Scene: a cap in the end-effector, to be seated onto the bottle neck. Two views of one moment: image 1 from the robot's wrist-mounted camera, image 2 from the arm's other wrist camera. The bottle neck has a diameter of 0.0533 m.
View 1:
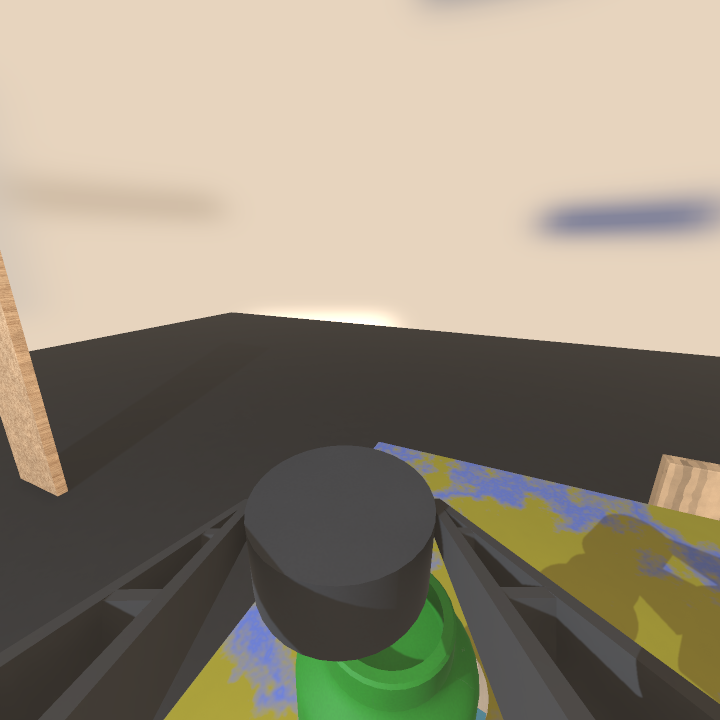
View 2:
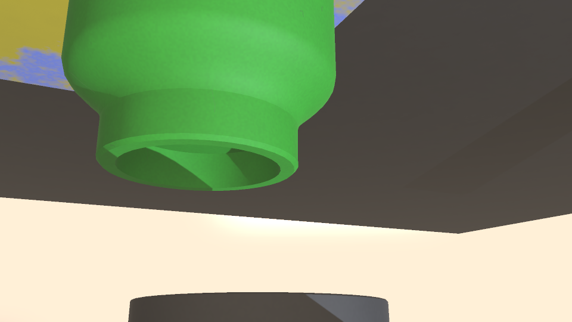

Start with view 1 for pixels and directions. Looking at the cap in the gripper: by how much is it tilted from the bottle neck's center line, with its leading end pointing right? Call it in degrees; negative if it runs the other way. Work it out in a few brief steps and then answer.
Leading end at (342, 563)
20 mm back along its center line: (341, 516)
If it were straight, that would be at (341, 514)
The difference has a component of 0.1 px right
At about 3.12 px/mm, that's 0.1 / 3.12 = 0.0 mm
Its back end leans asin(0.0 / 20) = 0° that way
Answer: 0
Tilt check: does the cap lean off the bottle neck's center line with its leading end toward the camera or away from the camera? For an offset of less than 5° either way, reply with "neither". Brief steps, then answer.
Leading end at (342, 563)
20 mm back along its center line: (341, 516)
If it were straight, that would be at (341, 514)
The difference has a component of 2.1 px toward the camera
At about 2.26 px/mm, that's 2.1 / 2.26 = 0.9 mm
Its back end leans asin(0.9 / 20) = 3° that way, so its leading end points away from the camera
Answer: neither
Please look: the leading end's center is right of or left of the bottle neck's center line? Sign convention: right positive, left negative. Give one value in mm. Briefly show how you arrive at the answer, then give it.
Leading end at (342, 563), bottle neck at (387, 607)
Gap along the axis ≈ 34.7 mm
Pushed straight on, it lands at (343, 637)
Its miss has a component of 43.8 px left
Scale that way ≈ 2.62 px/mm
Offset = 43.8 / 2.62 = 16.7 mm
Answer: -16.7
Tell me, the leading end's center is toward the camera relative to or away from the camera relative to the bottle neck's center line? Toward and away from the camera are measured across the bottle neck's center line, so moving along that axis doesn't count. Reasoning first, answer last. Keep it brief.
View 1: leading end at (342, 563), bottle neck at (387, 607)
View 2: leading end at (260, 302), bottle neck at (199, 169)
Let g be the gap along the axis, d the offset away from view 1's camera, and s the offset to the right in view 1
s ≈ -16.7 mm
In view 1 it looks 10.8 mm out along the axis: 0.61 g + 0.79 d + 0.06 s = 10.8
In view 2 it looks 29.9 mm out along the axis: 0.97 g + 0.26 d + 0.03 s = 29.9
Solving: g = 34.5 mm, d = -11.7 mm
Answer: Toward
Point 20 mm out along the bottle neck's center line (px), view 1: (389, 568)
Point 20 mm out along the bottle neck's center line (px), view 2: (196, 244)
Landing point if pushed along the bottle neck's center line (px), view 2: (262, 158)
